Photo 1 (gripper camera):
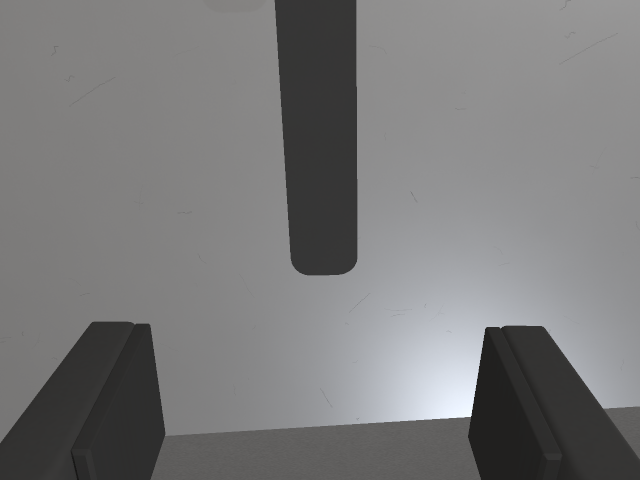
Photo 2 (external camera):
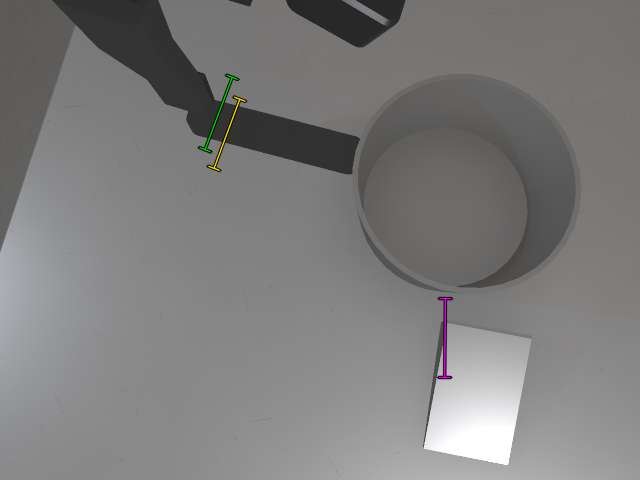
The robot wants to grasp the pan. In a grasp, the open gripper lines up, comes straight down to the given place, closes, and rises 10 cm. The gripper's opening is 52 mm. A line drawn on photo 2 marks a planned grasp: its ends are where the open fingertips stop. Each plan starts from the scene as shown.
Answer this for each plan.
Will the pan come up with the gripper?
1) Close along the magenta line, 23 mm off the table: No
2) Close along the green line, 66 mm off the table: No
